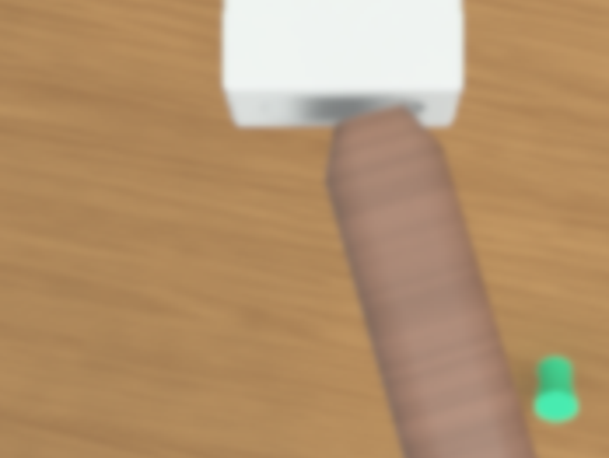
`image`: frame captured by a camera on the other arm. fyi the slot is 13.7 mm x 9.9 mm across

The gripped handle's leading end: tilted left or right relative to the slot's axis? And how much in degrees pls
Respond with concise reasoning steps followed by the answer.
Leading end at (369, 114)
20 mm back along its center line: (442, 363)
If it were straight, that would be at (370, 373)
The difference has a component of 72.7 px right
At about 13.04 px/mm, that's 72.7 / 13.04 = 5.6 mm
Its rear end leans asin(5.6 / 20) = 16° that way, so its leading end points left
So: 16 degrees left
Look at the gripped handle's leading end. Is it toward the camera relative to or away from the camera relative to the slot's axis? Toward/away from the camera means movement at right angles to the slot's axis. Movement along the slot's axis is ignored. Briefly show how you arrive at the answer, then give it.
Leading end at (369, 114), slot at (342, 108)
Gap along the axis ≈ 1.4 mm
Pushed straight in, it lands at (369, 96)
Its miss has a component of 11.6 px toward the camera
Scale that way ≈ 2.56 px/mm
Offset = 11.6 / 2.56 = 4.5 mm
So: toward
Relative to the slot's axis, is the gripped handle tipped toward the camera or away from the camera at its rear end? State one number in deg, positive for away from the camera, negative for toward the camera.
6
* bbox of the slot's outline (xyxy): [260, 95, 425, 120]
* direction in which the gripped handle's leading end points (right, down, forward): [-0.28, -0.94, 0.20]
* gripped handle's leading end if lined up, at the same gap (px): (342, 125)
